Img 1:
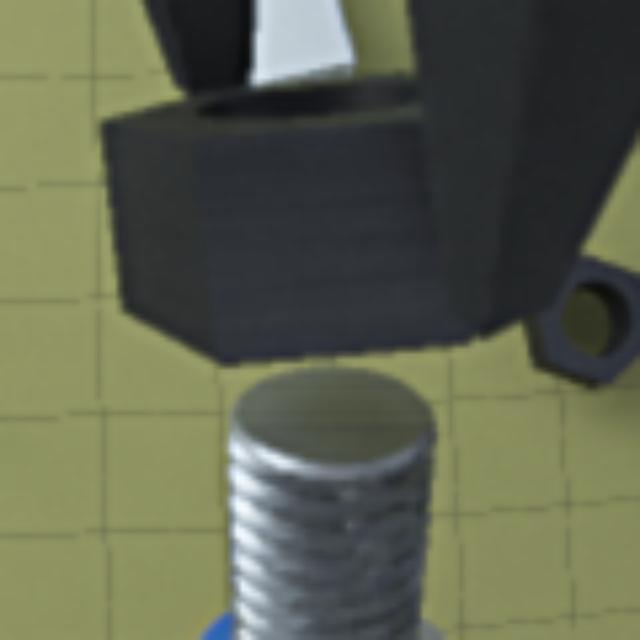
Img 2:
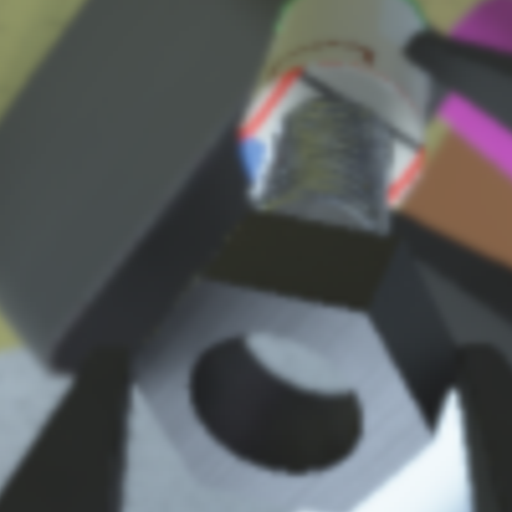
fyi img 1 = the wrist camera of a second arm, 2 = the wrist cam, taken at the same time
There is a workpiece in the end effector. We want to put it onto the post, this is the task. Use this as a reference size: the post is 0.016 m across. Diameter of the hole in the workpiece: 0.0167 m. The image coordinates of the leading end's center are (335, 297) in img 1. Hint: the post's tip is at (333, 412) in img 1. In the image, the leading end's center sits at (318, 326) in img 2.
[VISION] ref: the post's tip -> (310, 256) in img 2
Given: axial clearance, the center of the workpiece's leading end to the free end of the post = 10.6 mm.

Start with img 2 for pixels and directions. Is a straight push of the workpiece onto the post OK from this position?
No. Swing the workpiece's tail end 10.6° to the right, pivoting on its leading end. Move the workpiece 0.2 cm to the left and 0.1 cm nearer to the camera. Then guide it straight on.
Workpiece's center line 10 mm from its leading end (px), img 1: (324, 153)
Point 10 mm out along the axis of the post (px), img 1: (336, 290)
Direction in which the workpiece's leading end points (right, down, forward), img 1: [0.09, 0.97, 0.21]
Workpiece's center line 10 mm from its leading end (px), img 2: (286, 385)
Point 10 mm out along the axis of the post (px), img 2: (298, 310)
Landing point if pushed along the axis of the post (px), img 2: (328, 269)
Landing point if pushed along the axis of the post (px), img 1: (332, 430)
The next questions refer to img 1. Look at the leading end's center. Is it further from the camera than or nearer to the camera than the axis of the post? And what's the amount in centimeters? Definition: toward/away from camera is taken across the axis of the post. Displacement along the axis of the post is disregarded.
0.3 cm nearer
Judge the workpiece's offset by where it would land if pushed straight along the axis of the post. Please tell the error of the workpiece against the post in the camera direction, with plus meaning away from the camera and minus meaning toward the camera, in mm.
-3 mm
